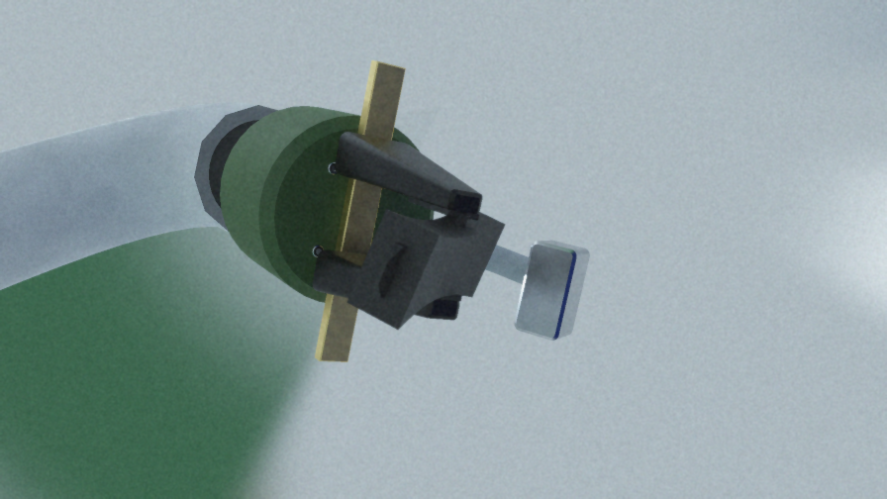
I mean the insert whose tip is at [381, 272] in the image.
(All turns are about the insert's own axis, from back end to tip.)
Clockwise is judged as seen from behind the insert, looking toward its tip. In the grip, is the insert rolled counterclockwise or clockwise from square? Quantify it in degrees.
counterclockwise, 12 deg
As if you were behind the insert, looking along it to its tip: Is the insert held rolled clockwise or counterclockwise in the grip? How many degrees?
counterclockwise, 12 deg
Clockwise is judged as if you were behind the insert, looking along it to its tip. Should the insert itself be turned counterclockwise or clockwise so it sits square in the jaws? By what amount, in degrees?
clockwise, 12 deg
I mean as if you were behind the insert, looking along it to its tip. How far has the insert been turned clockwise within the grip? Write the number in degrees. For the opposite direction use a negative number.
-12
